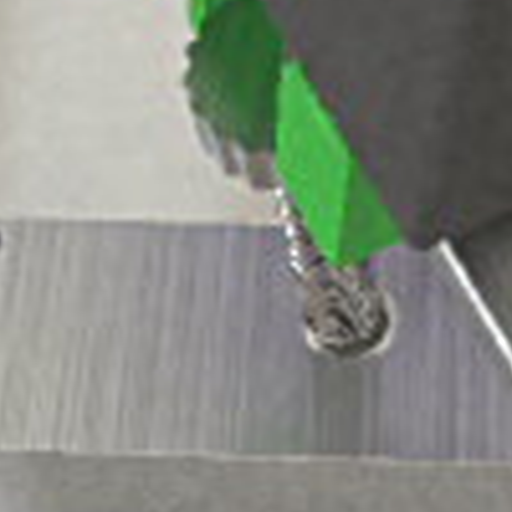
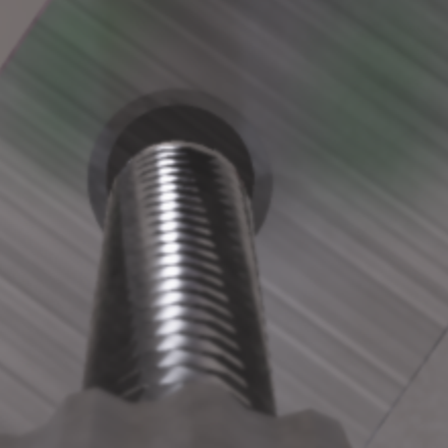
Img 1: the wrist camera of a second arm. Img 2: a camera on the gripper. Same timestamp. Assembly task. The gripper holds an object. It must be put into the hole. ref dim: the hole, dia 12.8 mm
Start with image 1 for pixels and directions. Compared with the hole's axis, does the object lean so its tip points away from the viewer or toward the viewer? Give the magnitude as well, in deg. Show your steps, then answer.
If it were straight, the object would be seen about 31° from end-on
It's seen about 27° from end-on
Its tail end leans 31 - 27 = 4° toward the viewer, so its tip points away from the viewer
So: 4° away
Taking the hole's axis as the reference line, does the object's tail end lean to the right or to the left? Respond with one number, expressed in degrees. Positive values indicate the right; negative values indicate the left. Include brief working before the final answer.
Tip at (341, 314)
10 mm back along its center line: (335, 285)
If it were straight, that would be at (340, 281)
The difference has a component of 4.3 px to the left
At about 6.39 px/mm, that's 4.3 / 6.39 = 0.7 mm
Its tail end leans asin(0.7 / 10) = 4° that way, so its tip points to the right
So: -4
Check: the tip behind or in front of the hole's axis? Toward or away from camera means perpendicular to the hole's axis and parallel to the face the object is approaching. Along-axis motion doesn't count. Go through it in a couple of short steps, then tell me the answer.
Image 1: tip at (341, 314), hole at (349, 318)
Image 2: tip at (179, 206), hole at (179, 181)
Let g be the gap along the axis, d the offset away from image 1's camera, and s the offset to the right in image 1
s ≈ -1.2 mm
In image 1 it looks 0.8 mm out along the axis: 0.51 g + 0.86 d = 0.8
In image 2 it looks 0.2 mm across the axis (right is positive): -0.93 d + 0.38 s = 0.2
Solving: g = 2.8 mm, d = -0.7 mm
So: In front
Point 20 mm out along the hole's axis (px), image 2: (171, 244)
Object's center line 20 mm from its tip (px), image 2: (178, 301)
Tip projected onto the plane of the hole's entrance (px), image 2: (180, 198)
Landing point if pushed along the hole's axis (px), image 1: (342, 323)
